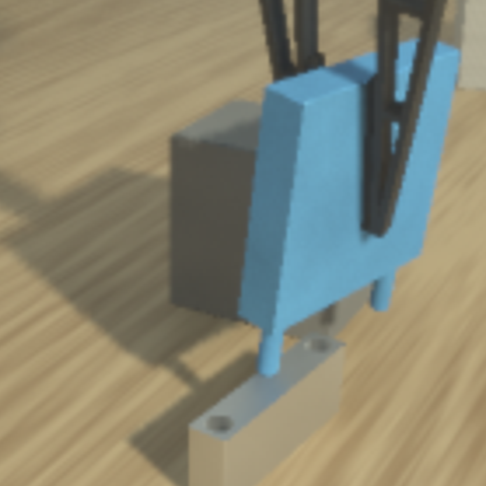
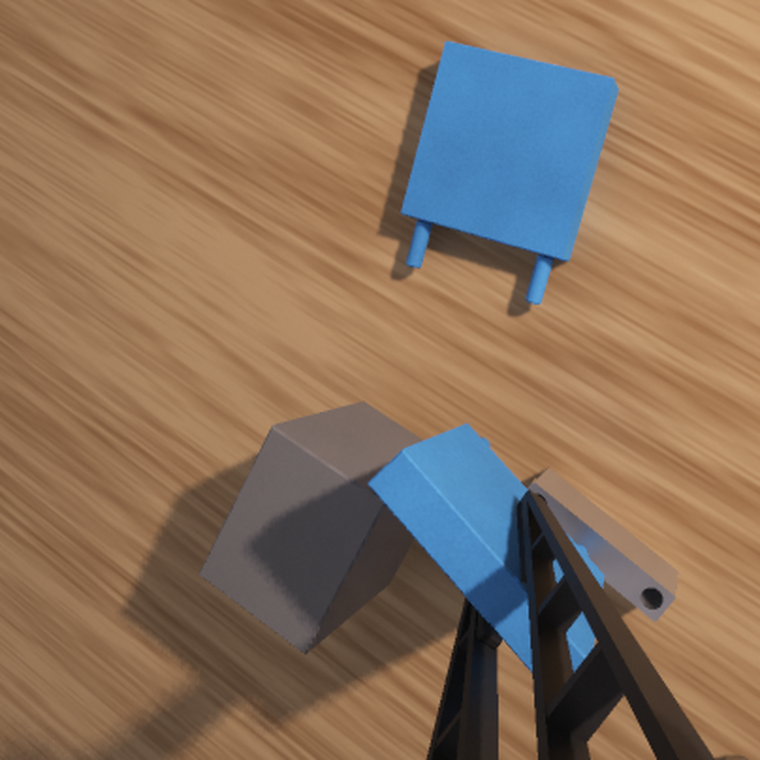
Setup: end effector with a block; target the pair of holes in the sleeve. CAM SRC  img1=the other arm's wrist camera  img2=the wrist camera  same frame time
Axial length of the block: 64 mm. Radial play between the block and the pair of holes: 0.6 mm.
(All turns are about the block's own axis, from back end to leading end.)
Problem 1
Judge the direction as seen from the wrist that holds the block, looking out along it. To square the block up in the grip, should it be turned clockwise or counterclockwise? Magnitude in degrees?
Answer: Counterclockwise, 10°
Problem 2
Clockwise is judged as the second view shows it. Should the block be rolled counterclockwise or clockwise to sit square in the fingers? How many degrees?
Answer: Counterclockwise, 10°
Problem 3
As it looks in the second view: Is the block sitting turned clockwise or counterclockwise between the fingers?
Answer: Clockwise
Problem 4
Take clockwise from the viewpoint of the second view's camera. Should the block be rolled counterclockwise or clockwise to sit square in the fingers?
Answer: Counterclockwise
